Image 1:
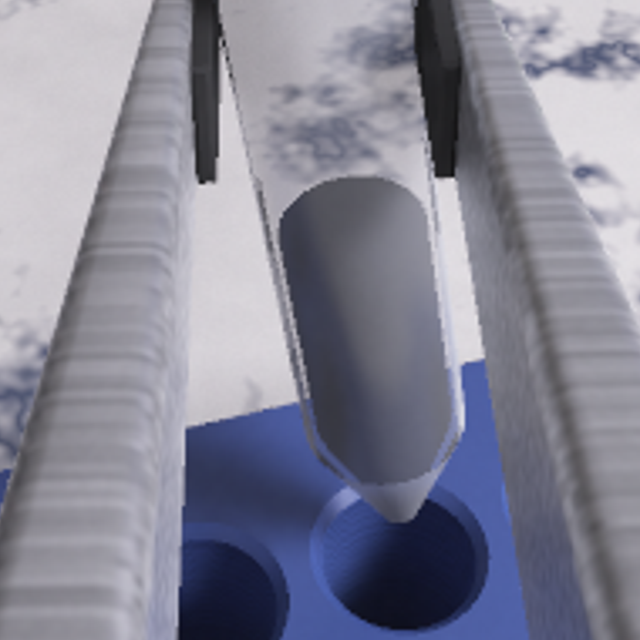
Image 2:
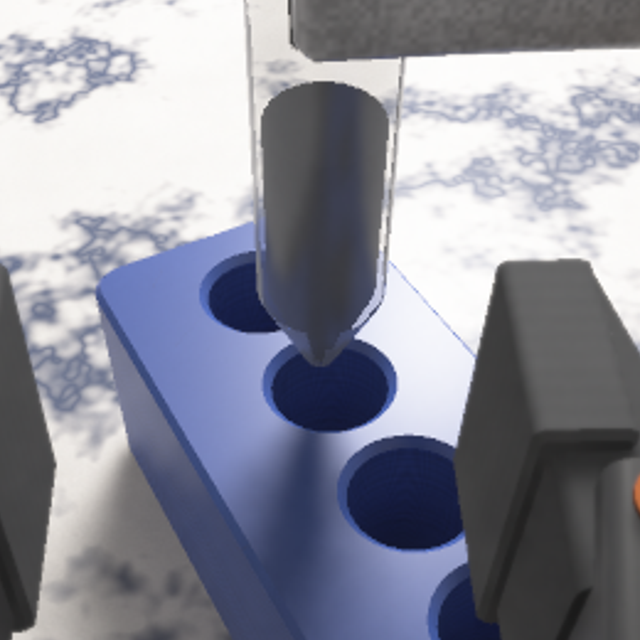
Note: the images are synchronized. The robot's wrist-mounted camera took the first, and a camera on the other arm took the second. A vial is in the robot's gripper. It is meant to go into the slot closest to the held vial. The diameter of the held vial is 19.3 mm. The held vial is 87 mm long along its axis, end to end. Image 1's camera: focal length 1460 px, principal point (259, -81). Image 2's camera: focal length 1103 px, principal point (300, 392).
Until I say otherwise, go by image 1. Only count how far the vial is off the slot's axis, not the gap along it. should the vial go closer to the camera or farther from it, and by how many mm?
closer to the camera, 1.5 mm
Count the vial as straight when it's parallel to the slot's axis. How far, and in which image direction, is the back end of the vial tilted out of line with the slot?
7.4° to the left
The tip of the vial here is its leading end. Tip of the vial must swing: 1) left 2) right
1
